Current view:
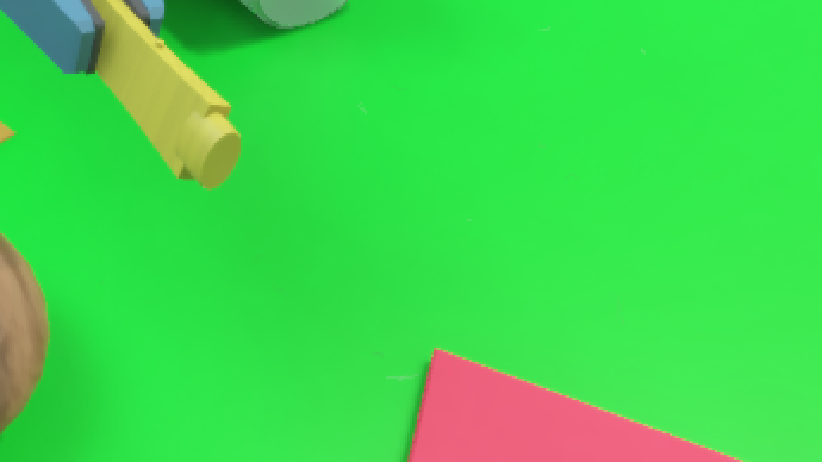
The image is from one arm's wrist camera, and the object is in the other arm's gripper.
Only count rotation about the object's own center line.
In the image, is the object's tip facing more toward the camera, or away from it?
toward
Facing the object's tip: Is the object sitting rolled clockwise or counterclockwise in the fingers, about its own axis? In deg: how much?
clockwise, 18.8 degrees
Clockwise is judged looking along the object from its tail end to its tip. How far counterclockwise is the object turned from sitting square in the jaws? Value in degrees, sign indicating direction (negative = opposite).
18.8
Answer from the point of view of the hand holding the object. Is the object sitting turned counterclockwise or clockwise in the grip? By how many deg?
counterclockwise, 18.8 degrees
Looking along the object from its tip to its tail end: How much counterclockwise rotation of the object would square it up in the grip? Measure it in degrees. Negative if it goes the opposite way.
18.8
